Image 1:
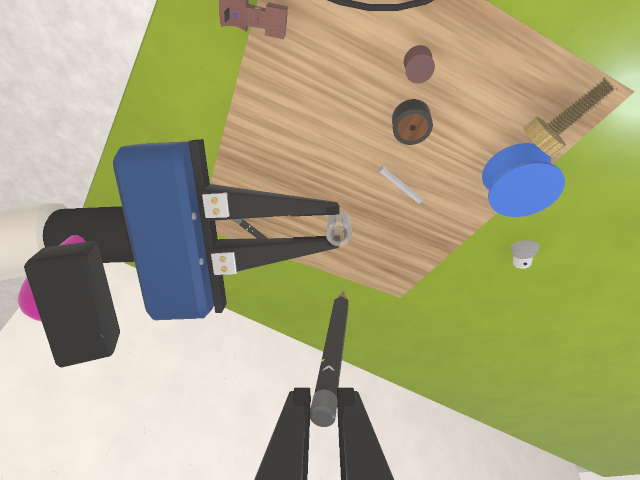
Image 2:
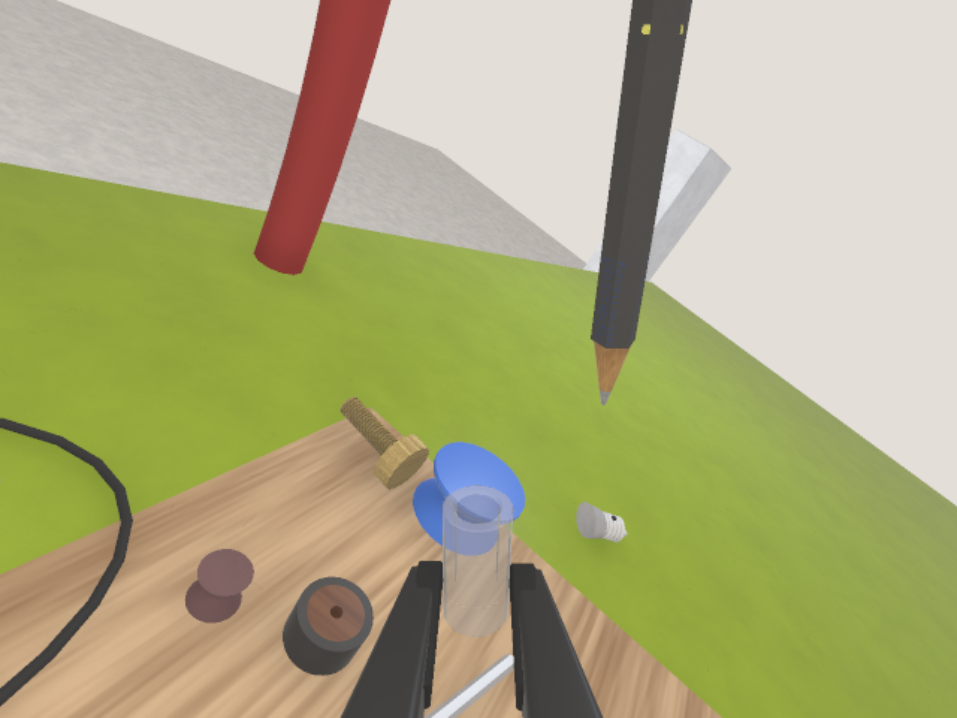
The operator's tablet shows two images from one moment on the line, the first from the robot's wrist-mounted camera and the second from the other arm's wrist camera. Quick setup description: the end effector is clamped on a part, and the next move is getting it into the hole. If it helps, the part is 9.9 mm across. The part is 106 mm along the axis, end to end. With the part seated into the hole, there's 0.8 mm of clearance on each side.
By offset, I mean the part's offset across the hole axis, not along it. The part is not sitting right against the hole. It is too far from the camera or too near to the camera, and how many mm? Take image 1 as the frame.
Too far from the camera, by 29 mm.
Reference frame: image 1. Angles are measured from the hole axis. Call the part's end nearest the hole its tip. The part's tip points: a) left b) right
b
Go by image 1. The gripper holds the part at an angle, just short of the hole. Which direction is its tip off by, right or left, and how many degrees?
Right, 5 degrees
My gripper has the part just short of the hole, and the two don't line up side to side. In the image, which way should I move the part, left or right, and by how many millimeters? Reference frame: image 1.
Left, 2 mm
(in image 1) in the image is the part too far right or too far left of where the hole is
too far right
